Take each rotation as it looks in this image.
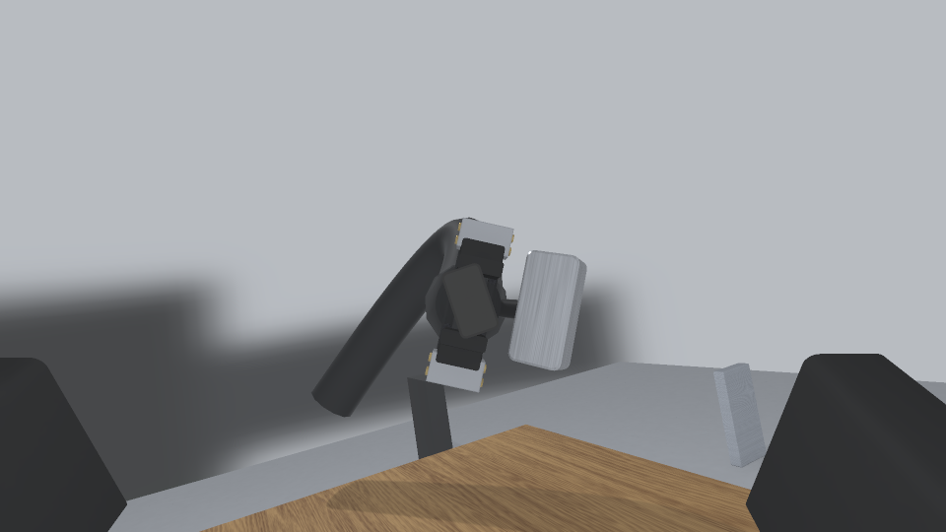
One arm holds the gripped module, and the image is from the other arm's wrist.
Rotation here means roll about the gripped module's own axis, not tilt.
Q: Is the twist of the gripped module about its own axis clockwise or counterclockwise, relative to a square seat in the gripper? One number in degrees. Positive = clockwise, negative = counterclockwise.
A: -31
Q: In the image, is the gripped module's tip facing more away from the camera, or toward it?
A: toward
